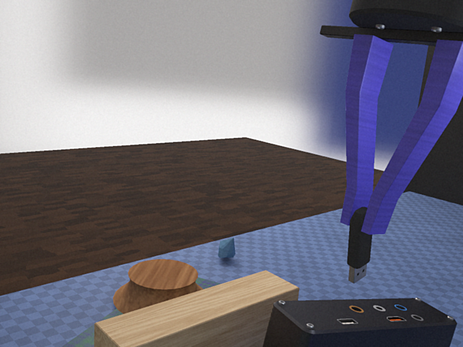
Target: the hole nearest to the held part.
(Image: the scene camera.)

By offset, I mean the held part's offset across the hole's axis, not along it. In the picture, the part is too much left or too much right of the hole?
Too much left
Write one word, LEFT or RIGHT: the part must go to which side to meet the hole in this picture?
RIGHT
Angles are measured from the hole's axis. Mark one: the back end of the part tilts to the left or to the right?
left
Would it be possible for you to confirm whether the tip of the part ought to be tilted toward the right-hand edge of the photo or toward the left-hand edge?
It ought to be tilted toward the left-hand edge.
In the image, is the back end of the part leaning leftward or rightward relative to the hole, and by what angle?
Leftward, 8.5°
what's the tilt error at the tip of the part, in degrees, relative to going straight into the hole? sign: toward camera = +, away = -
-21.1°
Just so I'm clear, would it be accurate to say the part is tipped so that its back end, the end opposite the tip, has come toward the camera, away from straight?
Yes
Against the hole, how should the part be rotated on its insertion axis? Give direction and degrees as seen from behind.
Clockwise 11.3°
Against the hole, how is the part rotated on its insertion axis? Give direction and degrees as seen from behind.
Anticlockwise 11.3°
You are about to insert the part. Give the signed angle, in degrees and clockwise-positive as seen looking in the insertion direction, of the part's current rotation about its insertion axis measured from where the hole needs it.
-11.3°
